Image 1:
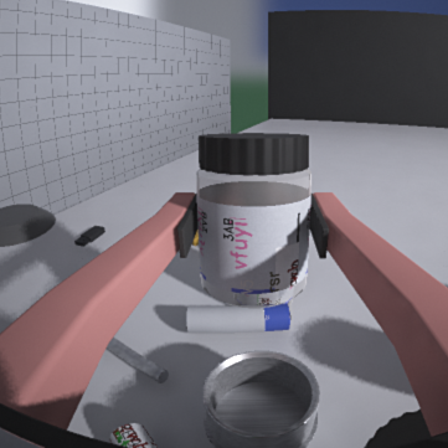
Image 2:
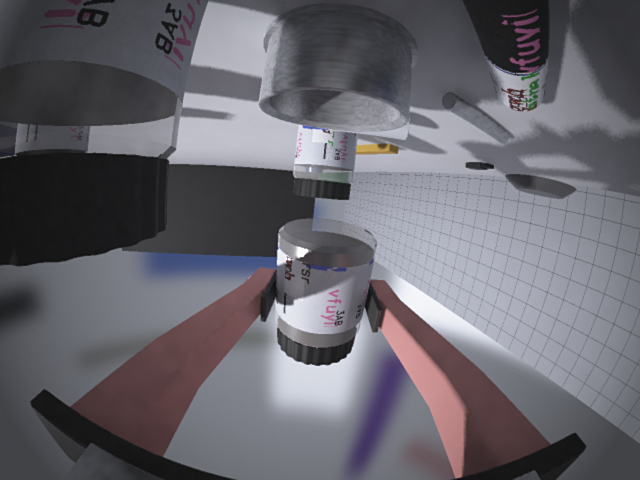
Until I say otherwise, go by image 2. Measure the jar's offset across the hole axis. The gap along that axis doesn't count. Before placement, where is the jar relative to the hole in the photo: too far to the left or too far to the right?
It's too far to the right.

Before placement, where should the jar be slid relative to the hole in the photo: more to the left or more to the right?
It should be slid more to the left.

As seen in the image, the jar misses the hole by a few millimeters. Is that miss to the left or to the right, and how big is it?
To the right, 3 mm

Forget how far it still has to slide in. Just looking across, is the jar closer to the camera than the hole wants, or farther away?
farther away

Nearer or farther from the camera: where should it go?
nearer

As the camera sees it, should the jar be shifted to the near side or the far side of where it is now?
the near side

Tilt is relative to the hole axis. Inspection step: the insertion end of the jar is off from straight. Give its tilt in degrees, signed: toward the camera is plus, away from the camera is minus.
7°

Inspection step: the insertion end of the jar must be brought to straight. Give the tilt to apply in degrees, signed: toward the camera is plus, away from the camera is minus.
-7°
